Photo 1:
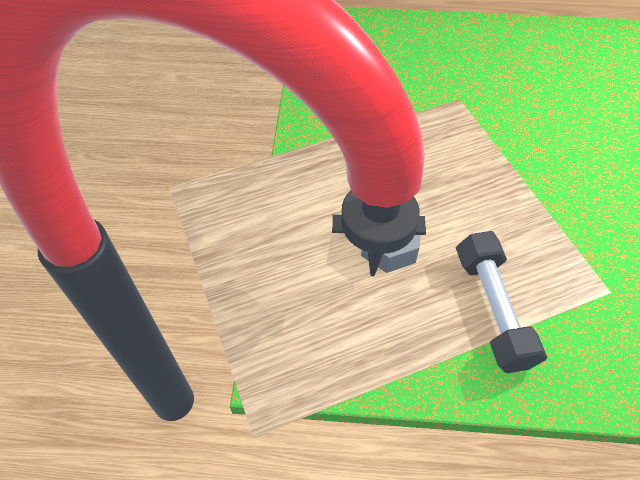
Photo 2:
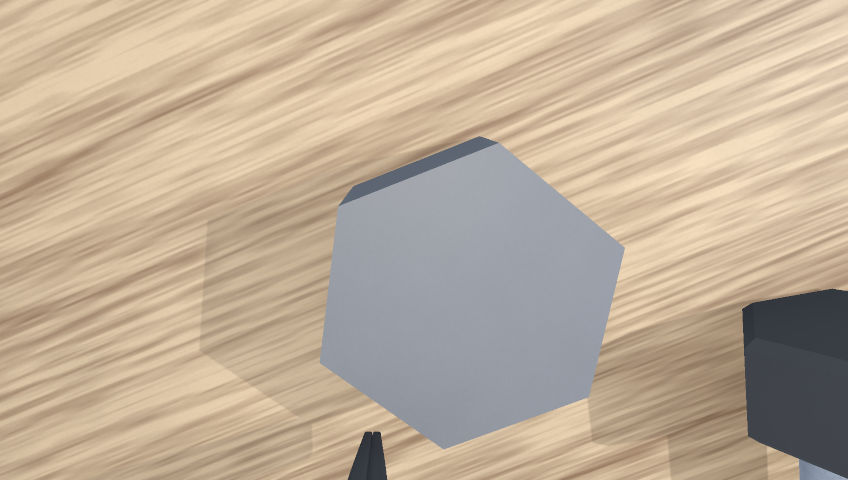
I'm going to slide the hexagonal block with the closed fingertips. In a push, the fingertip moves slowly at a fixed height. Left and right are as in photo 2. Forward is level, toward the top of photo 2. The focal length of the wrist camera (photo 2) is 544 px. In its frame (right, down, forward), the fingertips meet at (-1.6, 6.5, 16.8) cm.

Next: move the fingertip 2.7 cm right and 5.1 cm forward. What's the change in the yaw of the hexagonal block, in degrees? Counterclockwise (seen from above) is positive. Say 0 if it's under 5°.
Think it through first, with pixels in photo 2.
The push goes from (373, 450) to (461, 292).
In photo 2, it goes mostly up.
The center of mass is at (462, 284).
The push's line passes through the center of mass.
Pushing up, through the center of mass, slides it with almost no turn.
Answer: 0
